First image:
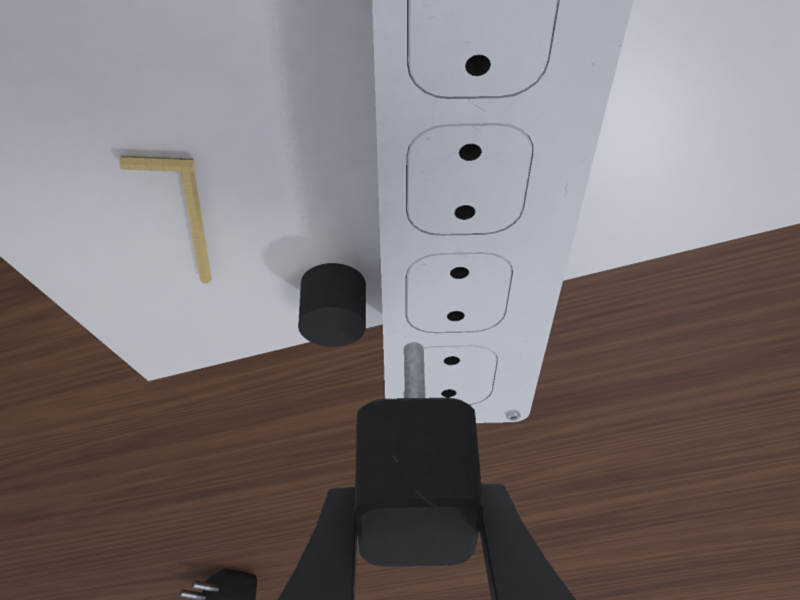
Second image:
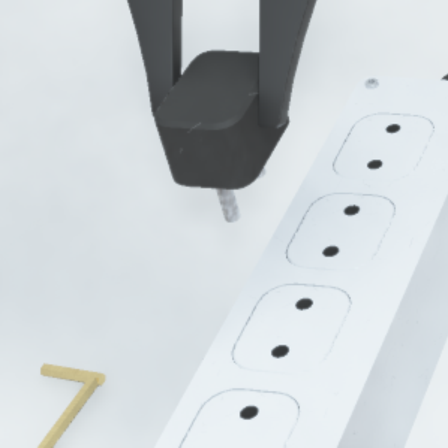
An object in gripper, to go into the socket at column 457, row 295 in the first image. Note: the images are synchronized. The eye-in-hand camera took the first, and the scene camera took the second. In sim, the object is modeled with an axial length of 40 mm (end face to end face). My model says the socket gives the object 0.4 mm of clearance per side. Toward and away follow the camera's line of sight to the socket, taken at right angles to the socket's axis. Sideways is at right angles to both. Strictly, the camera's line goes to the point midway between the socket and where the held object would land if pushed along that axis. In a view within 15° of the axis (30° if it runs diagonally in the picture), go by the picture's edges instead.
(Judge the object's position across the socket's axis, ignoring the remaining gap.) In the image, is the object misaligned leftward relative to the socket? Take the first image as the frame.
Yes
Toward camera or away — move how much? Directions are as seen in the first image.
17.5 mm away from the camera.
